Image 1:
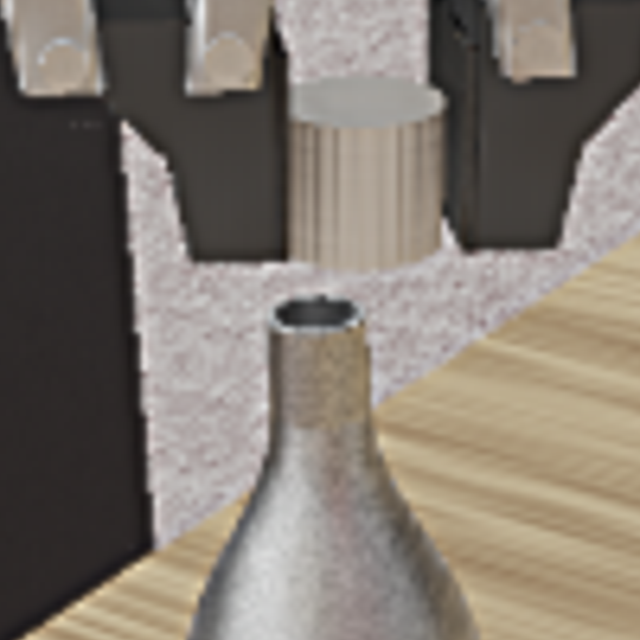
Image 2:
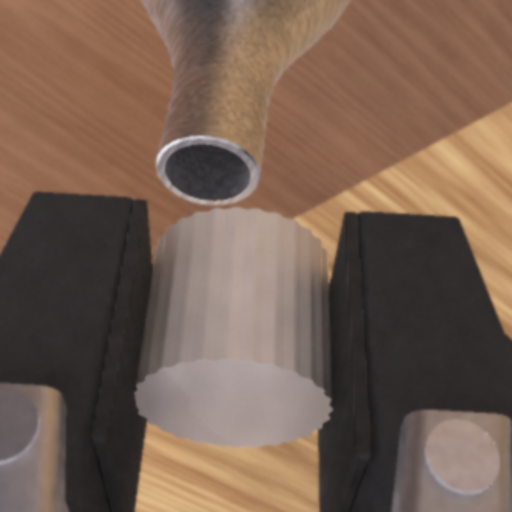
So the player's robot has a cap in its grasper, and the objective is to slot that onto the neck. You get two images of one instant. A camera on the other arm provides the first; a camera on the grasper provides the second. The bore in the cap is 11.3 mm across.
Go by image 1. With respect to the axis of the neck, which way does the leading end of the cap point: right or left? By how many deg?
left, 2.8°
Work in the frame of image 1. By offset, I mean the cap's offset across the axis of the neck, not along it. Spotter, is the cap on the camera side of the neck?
Yes
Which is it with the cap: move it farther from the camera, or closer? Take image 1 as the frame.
Move it farther from the camera, 1.9 mm.
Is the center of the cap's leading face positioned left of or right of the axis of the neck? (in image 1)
right
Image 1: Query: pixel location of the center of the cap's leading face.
(358,240)
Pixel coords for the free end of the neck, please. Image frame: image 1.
(316,312)
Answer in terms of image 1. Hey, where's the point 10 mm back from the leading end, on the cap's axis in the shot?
(359,146)
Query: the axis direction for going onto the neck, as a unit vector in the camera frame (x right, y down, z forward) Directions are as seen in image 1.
[0.07, 0.91, 0.42]
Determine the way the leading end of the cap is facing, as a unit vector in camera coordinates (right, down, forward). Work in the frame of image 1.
[0.03, 0.91, 0.42]
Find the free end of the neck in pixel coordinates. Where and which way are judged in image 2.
(207,173)
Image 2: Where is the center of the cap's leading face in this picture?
(241,261)
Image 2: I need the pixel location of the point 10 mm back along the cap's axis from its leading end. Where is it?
(235,355)
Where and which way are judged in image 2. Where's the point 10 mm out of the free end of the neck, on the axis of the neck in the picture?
(193,254)
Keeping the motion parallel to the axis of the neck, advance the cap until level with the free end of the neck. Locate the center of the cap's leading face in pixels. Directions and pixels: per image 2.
(249,192)
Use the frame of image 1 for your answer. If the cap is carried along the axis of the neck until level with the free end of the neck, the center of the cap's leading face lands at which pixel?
(361,318)
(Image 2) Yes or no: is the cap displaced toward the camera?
No
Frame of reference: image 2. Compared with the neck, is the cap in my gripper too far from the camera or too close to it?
It's too far from the camera.
